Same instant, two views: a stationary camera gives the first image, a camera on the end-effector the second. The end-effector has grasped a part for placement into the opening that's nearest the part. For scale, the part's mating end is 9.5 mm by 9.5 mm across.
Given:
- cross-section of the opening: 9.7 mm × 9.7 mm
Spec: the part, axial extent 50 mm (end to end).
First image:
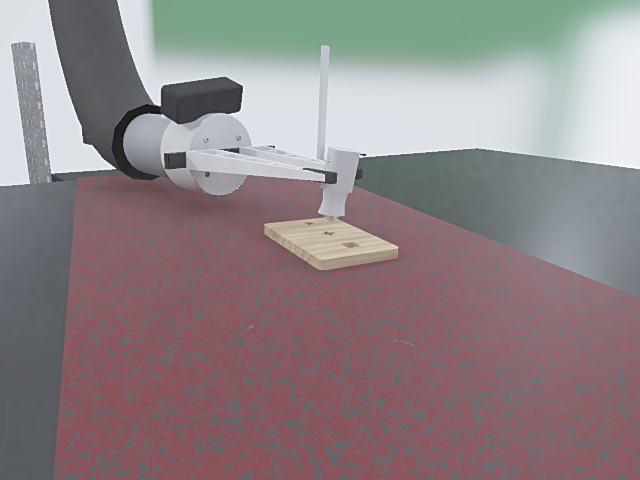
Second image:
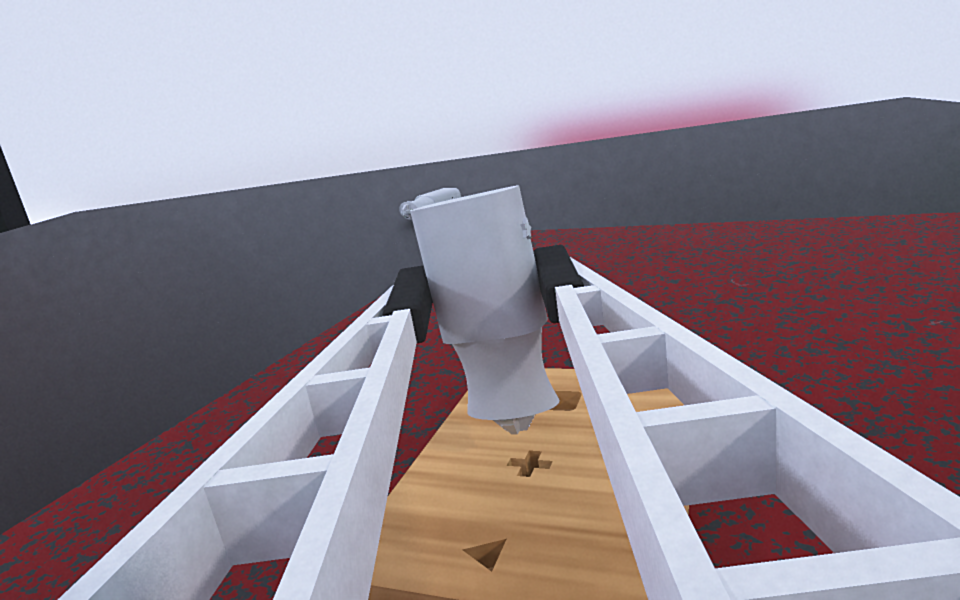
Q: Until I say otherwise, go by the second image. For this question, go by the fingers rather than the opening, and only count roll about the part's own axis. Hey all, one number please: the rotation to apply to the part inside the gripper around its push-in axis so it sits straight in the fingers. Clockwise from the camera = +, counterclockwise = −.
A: -20.3°

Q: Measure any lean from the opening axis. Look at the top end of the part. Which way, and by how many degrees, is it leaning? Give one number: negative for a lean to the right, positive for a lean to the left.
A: +4.2°

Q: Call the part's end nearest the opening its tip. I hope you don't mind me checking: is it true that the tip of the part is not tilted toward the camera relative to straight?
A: No

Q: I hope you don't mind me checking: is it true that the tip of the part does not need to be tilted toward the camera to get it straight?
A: Yes

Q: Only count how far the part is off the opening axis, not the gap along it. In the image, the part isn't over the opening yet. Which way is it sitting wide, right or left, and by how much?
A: Left, 1 mm

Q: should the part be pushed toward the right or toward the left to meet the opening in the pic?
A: toward the right
